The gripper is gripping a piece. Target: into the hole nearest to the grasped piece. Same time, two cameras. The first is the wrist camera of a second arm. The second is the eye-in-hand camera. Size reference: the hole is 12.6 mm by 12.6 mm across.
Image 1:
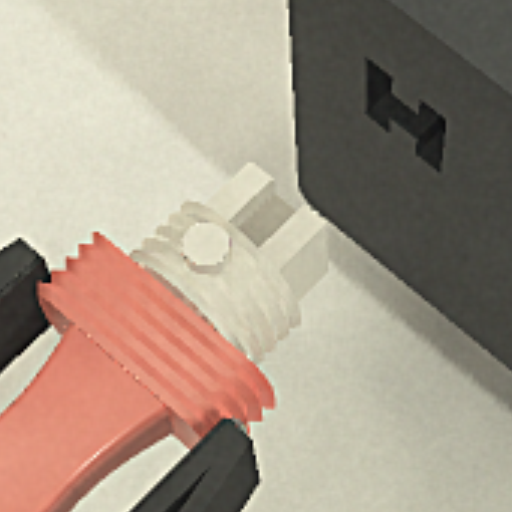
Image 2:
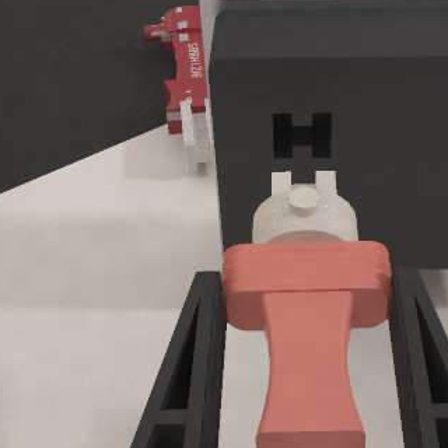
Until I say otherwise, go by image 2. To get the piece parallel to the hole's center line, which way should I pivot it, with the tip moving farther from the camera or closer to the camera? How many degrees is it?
0°
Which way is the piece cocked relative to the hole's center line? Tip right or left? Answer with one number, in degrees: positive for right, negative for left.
0
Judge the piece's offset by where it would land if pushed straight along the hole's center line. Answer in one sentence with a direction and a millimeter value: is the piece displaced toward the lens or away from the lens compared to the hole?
It is displaced 2.1 mm toward the lens.
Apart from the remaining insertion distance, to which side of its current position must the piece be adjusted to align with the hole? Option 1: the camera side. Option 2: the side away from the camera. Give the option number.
2
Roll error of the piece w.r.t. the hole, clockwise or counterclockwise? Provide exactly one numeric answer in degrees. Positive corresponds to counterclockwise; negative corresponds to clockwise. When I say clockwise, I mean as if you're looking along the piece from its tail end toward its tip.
1
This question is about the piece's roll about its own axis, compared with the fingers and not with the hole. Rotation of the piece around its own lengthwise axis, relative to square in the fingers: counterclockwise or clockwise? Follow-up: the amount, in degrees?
0°
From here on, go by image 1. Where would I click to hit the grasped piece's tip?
x=291, y=216
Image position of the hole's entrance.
x=404, y=116
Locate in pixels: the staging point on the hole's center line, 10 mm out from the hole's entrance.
x=348, y=170
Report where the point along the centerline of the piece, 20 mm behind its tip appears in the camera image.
x=171, y=331
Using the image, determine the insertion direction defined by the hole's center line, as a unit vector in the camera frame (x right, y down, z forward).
[0.68, -0.69, 0.24]
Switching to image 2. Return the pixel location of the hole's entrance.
x=302, y=136
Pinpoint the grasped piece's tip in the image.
x=303, y=193
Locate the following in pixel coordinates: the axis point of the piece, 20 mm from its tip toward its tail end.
x=306, y=273
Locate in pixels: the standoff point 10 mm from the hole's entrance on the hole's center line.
x=303, y=167
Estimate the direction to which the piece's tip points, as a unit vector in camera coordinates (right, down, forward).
[-0.01, -0.60, 0.80]
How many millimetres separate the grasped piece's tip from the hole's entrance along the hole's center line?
19.8 mm
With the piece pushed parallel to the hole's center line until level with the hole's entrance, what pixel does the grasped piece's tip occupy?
x=302, y=128
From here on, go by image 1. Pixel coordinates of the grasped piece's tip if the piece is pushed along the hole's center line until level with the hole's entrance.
x=404, y=107
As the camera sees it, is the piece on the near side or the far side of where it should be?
the near side
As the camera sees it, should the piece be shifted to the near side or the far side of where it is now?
the far side
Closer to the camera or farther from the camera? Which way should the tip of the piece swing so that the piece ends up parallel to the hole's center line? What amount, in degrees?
0°
